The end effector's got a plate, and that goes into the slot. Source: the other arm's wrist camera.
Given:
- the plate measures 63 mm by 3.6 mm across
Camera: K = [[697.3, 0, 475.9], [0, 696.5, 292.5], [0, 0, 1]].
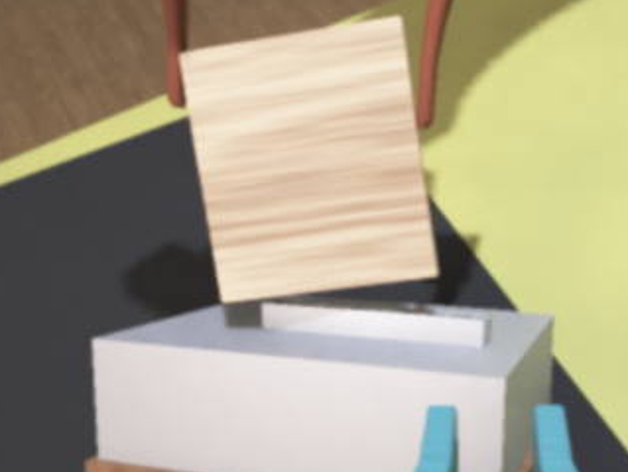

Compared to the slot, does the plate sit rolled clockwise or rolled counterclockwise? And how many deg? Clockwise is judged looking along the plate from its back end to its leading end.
counterclockwise, 8 deg
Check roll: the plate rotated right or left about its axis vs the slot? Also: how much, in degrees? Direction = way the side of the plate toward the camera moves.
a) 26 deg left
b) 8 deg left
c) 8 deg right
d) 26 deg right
c
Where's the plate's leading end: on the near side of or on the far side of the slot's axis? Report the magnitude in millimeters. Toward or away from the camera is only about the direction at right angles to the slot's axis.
Unclear from this view: somewhere between 10.0 mm to the near side and 4.0 mm to the far side. A closer look or another angle would help.
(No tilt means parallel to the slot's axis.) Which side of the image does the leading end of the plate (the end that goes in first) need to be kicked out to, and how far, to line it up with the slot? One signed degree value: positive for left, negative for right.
9°
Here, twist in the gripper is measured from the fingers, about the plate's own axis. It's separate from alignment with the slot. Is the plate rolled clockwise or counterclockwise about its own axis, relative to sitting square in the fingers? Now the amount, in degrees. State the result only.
0 deg
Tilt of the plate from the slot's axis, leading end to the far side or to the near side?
near side
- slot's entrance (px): (375, 308)
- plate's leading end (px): (329, 289)
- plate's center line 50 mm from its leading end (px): (301, 111)
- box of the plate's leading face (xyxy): [222, 275, 438, 302]
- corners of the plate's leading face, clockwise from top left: (222, 302), (228, 300), (438, 275), (436, 276)
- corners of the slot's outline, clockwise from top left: (270, 302), (280, 299), (484, 315), (479, 319)
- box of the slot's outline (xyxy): [270, 299, 484, 319]
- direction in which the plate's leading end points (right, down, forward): [0.13, 0.98, 0.11]
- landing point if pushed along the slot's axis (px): (329, 311)
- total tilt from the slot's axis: 10 deg
